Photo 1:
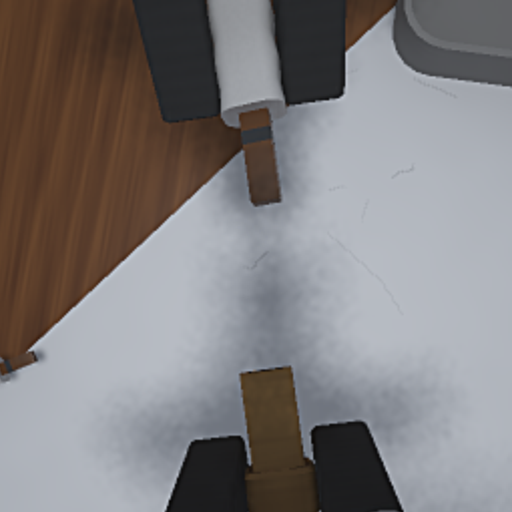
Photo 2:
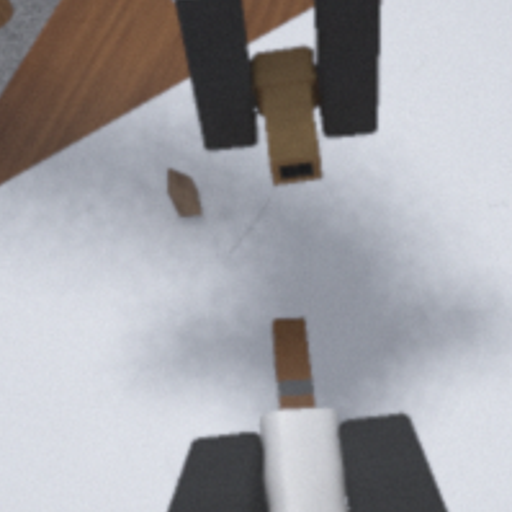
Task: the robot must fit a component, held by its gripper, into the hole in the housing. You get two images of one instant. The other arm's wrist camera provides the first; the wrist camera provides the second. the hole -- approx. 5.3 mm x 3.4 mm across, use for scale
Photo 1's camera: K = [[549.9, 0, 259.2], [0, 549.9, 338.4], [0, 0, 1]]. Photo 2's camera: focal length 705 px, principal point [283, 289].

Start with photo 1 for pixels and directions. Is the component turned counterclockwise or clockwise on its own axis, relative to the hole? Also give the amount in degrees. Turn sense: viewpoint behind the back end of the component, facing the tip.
Can't tell exactly from this view: probably between 35 deg clockwise and 3 deg clockwise. A closer look or another angle would help.
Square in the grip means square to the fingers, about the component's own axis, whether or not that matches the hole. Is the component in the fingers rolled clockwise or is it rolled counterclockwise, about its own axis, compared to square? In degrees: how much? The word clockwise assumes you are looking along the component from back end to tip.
Hard to tell from this view: probably between 21 deg clockwise and 11 deg counterclockwise. A closer look or another angle would help.
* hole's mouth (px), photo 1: [265, 370]
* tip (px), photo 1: [266, 202]
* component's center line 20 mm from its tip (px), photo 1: [250, 83]
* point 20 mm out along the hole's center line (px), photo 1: [249, 251]
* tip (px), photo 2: [287, 322]
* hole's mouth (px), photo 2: [296, 170]
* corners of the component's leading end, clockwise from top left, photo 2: [271, 318], [305, 316], [303, 325], [270, 327]
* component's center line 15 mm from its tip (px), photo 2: [298, 420]
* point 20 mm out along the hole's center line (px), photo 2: [309, 275]
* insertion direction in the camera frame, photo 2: [-0.09, -0.88, 0.47]
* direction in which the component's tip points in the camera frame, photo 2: [-0.09, -0.88, 0.47]
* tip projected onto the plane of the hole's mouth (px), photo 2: [272, 172]
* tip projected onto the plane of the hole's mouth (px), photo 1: [289, 367]
